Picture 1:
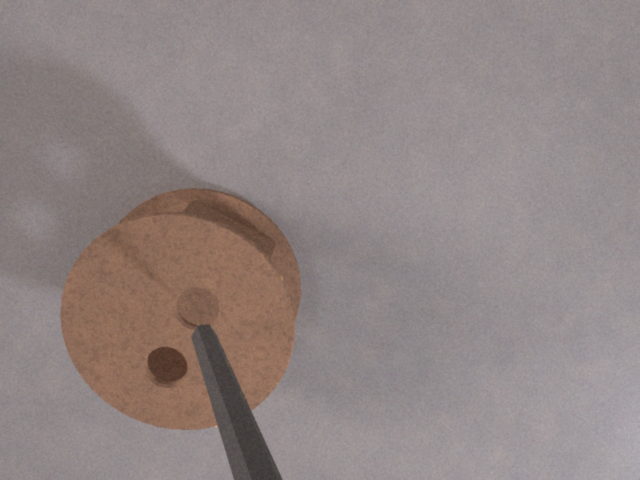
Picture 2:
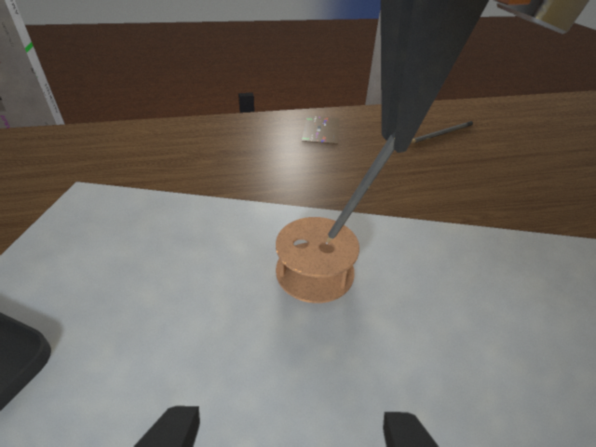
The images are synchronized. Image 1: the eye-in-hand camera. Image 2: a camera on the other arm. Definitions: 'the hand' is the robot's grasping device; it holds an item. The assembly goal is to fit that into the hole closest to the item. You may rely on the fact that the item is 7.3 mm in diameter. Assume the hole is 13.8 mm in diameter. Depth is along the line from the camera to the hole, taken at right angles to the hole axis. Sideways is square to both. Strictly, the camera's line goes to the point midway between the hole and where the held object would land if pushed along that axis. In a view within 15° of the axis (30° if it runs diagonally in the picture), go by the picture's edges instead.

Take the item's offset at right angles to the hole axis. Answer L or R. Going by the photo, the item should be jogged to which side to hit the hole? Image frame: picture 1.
L
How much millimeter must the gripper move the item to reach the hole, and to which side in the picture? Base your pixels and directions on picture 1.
2.8 mm to the left
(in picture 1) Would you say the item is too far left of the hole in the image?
No
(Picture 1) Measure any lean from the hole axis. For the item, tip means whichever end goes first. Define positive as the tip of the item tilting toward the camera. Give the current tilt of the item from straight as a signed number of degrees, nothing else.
-17
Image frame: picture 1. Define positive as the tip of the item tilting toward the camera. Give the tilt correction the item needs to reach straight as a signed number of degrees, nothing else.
17
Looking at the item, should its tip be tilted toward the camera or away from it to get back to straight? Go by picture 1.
toward
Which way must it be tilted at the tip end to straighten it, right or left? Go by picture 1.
right
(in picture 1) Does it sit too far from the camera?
Yes.
